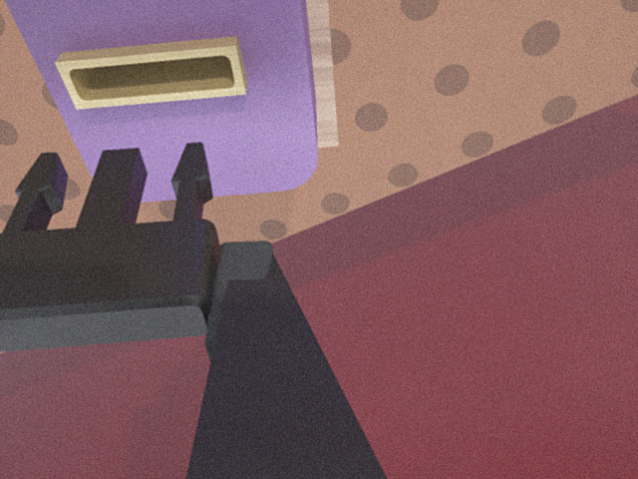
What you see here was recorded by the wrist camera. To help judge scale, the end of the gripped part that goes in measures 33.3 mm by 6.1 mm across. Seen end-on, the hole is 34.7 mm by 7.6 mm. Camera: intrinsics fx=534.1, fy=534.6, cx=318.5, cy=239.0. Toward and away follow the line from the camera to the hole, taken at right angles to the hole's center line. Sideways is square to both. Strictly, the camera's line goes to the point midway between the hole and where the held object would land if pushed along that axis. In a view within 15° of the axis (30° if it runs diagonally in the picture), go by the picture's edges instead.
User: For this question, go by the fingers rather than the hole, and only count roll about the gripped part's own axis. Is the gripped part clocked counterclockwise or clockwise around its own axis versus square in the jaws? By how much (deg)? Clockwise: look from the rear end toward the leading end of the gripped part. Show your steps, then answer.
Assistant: Across its leading end, its midline runs from (45, 166) to (206, 155)
Square in the fingers, that would run from (45, 166) to (206, 155)
So it's rolled about 0°
=> 0 degrees
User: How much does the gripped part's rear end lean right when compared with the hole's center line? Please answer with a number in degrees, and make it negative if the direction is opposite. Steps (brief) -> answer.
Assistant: Leading end at (126, 160)
30 mm back along its center line: (89, 283)
If it were straight, that would be at (77, 282)
The difference has a component of 11.9 px right
At about 7.24 px/mm, that's 11.9 / 7.24 = 1.6 mm
Its rear end leans asin(1.6 / 30) = 3° that way, so its leading end points left
=> 3
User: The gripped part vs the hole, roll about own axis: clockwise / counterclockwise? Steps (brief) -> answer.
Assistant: Across its leading end, its midline runs from (45, 166) to (206, 155)
Matched to the hole, that would run from (47, 169) to (205, 151)
So it's rolled about 3° clockwise
=> Clockwise
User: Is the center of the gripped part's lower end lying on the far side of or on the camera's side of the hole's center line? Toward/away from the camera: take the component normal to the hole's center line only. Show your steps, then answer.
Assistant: Leading end at (126, 160), hole at (152, 78)
Gap along the axis ≈ 23.7 mm
Pushed straight in, it lands at (152, 95)
Its miss has a component of 15.5 px away from the camera
Scale that way ≈ 3.93 px/mm
Offset = 15.5 / 3.93 = 3.9 mm
=> Far side
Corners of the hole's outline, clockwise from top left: (66, 69), (229, 54), (236, 87), (80, 101)
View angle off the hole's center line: 32 degrees
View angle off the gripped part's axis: 39 degrees
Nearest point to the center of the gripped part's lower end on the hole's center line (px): (126, 142)
